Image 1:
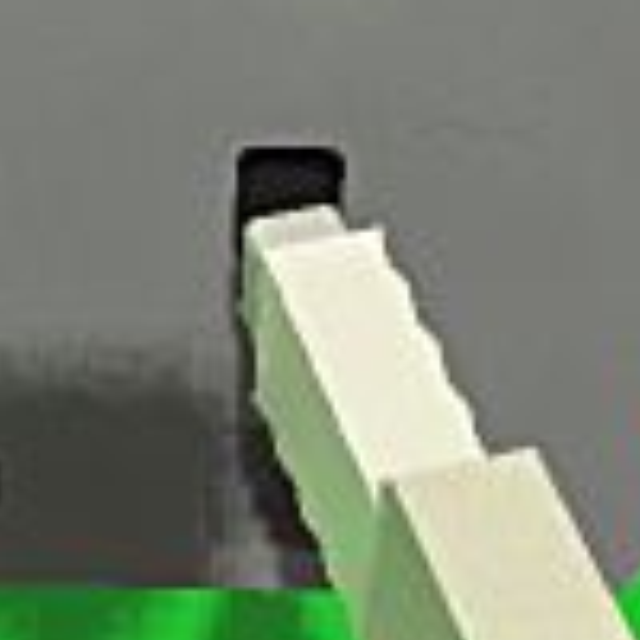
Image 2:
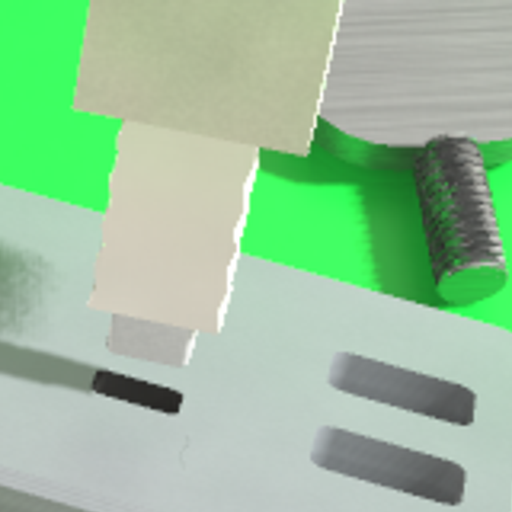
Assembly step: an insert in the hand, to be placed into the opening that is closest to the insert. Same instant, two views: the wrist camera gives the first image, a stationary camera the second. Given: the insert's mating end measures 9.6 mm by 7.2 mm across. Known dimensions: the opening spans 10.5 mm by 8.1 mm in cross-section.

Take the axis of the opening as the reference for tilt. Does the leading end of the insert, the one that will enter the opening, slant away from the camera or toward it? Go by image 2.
away
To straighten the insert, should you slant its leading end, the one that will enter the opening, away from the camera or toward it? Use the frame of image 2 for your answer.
toward
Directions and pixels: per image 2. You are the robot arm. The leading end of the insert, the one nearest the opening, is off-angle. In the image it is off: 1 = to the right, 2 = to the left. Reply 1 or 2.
1
